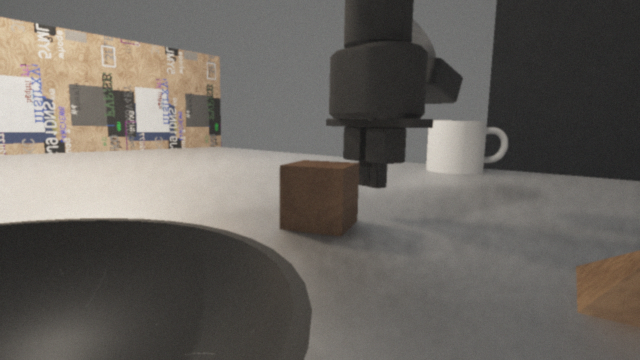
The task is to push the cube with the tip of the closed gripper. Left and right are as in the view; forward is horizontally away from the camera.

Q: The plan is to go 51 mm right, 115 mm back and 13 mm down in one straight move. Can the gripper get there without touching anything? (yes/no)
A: yes
